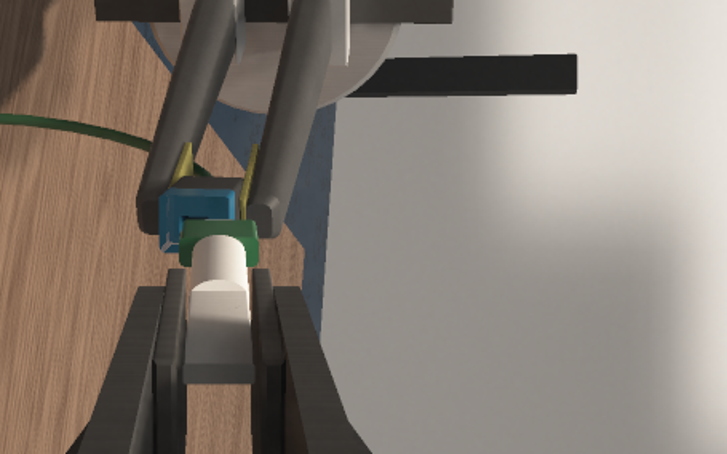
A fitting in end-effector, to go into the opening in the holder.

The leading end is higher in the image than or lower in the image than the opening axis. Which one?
Higher

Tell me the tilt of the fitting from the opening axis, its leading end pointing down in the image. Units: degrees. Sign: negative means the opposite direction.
0

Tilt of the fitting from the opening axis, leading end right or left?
Left
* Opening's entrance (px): (194, 225)
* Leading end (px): (218, 225)
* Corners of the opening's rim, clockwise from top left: (179, 215), (208, 216), (208, 234), (179, 233)
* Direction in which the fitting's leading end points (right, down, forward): [0.00, -0.19, 0.98]
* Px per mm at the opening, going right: 5.0
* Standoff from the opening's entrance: 7 mm
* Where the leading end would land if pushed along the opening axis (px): (224, 217)
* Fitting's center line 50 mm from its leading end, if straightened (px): (165, 297)
